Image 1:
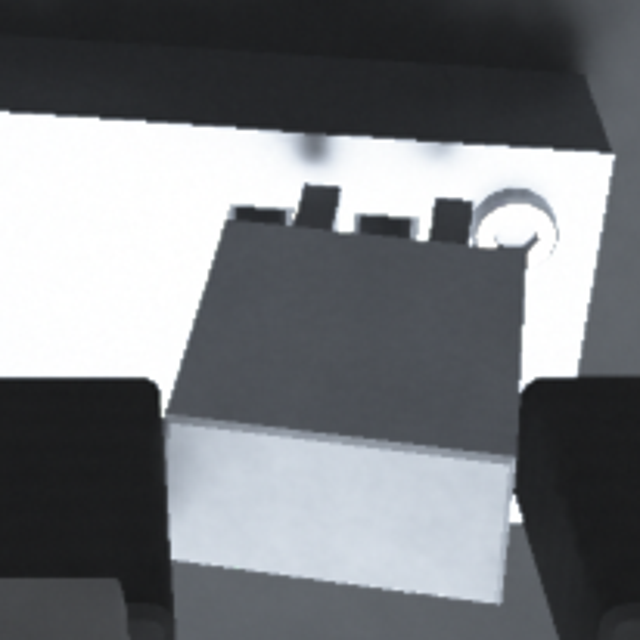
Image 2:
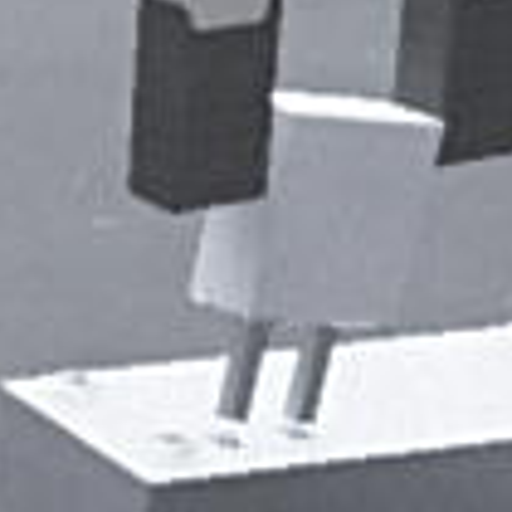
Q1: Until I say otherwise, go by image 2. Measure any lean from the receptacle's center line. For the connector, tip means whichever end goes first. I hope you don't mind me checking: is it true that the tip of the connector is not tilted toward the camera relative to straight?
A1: No
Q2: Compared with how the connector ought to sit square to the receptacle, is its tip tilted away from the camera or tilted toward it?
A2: Toward it
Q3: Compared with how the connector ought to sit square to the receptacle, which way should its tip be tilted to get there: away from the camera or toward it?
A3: Away from the camera
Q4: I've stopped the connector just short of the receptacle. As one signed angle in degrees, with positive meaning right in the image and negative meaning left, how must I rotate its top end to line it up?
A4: -6°
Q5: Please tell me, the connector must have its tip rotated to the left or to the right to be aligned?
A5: To the right.
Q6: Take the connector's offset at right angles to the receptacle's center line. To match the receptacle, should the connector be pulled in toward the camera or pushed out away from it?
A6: Pushed out
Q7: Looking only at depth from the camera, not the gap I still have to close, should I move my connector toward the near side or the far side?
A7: Toward the far side.
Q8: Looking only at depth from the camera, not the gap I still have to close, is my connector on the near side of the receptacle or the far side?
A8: It's on the near side.
